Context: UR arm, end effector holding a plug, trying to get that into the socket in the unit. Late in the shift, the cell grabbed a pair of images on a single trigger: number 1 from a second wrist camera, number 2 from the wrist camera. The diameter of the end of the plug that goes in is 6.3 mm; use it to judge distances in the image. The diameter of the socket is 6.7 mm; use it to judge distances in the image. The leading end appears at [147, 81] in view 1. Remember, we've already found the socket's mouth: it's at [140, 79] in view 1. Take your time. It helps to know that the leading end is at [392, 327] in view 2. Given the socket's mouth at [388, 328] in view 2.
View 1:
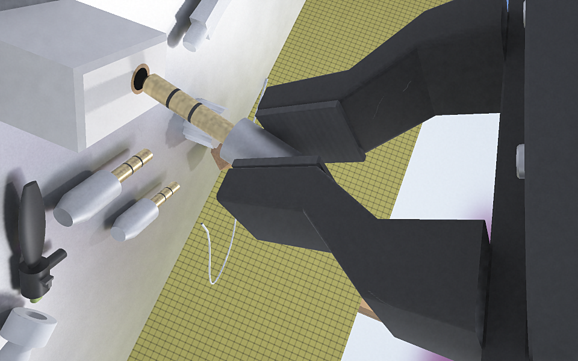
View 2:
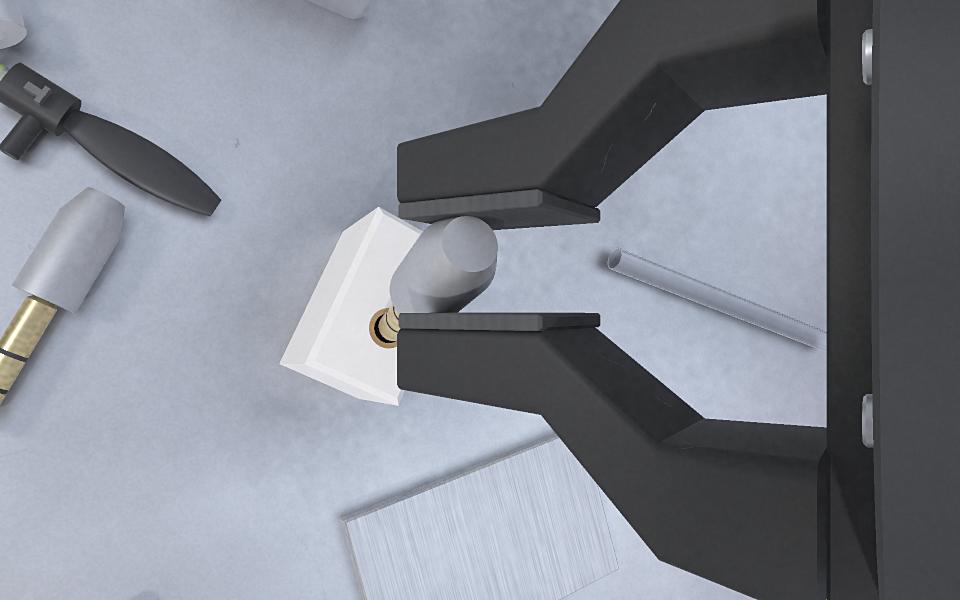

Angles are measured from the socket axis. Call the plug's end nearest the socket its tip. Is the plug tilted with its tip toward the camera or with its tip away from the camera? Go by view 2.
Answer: It's tilted 5° with its tip away from the camera.
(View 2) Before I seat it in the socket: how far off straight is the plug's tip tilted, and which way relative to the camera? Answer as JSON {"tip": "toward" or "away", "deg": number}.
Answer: {"tip": "away", "deg": 5}
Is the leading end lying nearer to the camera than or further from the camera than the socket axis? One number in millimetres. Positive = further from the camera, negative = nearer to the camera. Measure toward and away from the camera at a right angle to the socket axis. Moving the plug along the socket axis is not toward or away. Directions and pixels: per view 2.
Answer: 0.1
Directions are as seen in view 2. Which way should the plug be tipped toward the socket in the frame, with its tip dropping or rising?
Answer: rising
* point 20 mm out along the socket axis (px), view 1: [203, 103]
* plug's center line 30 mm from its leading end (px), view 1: [234, 138]
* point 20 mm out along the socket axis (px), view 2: [419, 323]
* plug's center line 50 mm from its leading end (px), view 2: [458, 256]
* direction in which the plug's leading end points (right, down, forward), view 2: [-0.32, 0.24, 0.91]
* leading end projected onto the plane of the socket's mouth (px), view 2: [388, 328]
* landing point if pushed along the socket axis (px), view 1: [140, 78]
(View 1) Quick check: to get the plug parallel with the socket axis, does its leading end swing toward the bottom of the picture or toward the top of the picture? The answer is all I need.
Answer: down
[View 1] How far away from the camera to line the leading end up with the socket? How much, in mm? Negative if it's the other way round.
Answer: 0.1
